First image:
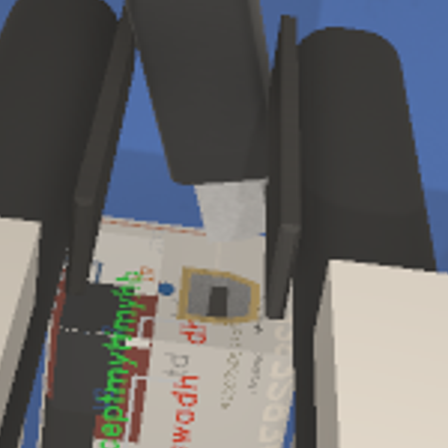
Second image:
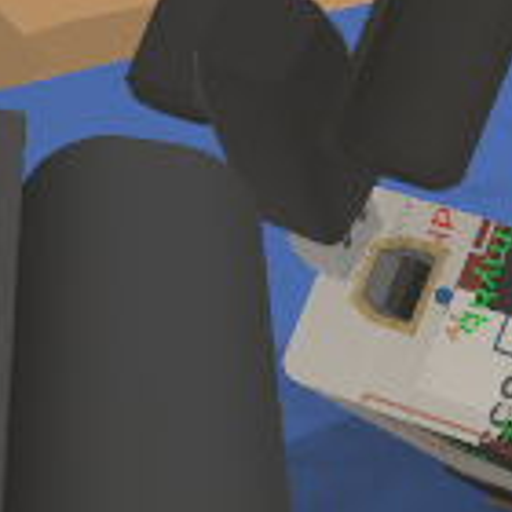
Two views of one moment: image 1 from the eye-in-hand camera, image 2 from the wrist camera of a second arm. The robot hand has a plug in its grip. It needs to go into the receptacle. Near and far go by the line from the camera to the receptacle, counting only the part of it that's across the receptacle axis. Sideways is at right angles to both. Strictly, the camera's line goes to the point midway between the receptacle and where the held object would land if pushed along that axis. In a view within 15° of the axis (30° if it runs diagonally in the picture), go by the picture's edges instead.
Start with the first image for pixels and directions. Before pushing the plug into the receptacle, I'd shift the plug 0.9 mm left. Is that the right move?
Not yet. Swing the plug's tail end 14° right and 17° farther from the camera, pivoting on its tip. Then make that move, and push it straight in.
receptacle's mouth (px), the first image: (219, 297)
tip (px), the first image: (240, 216)
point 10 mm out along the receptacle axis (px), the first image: (230, 230)
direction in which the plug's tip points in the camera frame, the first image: [0.11, 0.73, 0.67]
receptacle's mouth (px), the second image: (396, 281)
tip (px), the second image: (334, 242)
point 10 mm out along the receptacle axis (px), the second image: (351, 253)
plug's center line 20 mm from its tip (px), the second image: (301, 150)
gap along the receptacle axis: 12.4 mm
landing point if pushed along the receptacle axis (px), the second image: (391, 277)
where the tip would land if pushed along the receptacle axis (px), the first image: (226, 299)

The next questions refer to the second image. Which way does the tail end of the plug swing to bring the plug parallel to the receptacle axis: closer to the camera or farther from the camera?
farther

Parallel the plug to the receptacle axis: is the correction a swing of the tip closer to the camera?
yes
